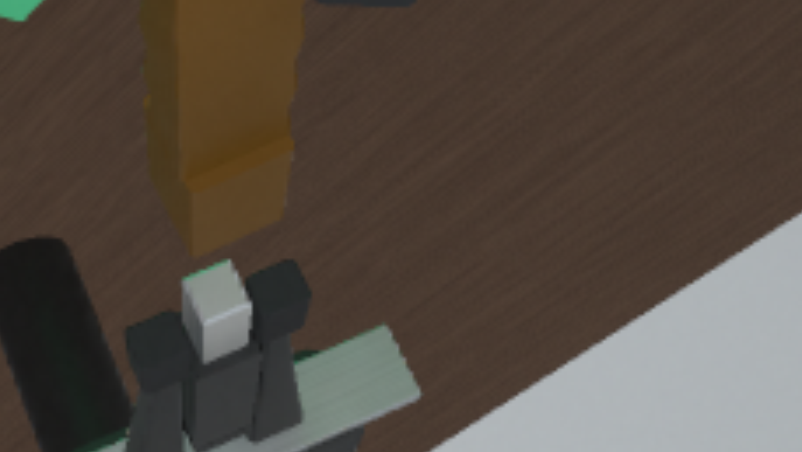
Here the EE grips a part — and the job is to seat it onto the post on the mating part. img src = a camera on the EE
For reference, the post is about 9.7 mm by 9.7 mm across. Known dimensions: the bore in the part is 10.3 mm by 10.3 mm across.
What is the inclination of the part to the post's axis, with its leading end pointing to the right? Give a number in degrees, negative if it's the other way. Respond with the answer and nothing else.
0
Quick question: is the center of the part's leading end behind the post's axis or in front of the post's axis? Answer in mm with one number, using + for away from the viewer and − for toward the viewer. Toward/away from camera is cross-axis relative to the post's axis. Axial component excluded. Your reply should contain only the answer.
-3.0
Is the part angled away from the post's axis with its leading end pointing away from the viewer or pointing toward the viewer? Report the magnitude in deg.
0°
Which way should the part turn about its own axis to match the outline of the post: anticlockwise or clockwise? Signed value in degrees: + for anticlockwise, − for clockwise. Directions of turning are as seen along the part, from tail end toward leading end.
-2
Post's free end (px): (216, 291)
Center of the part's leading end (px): (216, 195)
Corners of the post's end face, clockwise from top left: (186, 280), (228, 262), (247, 302), (205, 320)
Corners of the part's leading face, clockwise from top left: (146, 173), (239, 131), (285, 217), (192, 260)
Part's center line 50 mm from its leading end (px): (221, 27)
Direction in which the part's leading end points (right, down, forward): [-0.03, 0.30, 0.95]
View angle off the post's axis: 18°
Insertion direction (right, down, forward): [-0.03, 0.30, 0.95]
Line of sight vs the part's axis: 22°
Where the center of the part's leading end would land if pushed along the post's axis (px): (212, 307)
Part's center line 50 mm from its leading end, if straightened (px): (221, 27)
